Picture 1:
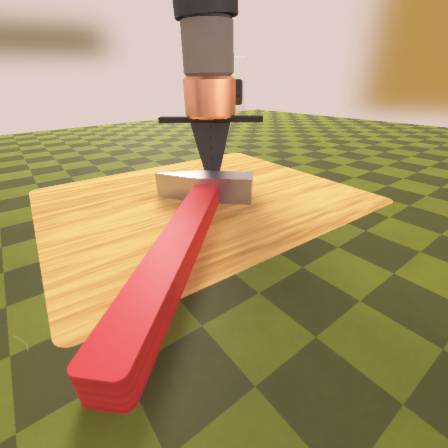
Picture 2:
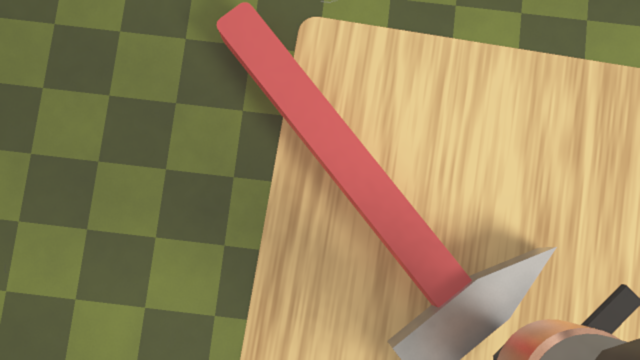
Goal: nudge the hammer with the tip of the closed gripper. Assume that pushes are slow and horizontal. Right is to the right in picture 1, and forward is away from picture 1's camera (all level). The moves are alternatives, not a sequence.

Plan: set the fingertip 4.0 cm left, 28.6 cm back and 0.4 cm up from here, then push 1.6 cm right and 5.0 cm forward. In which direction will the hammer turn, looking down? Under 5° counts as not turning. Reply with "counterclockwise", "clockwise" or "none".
none

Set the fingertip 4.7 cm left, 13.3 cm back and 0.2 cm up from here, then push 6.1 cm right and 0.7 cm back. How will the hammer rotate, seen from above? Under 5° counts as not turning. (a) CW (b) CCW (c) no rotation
b

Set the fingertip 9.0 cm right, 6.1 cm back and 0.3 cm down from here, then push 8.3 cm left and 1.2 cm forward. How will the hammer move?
It slides along with almost no turn.
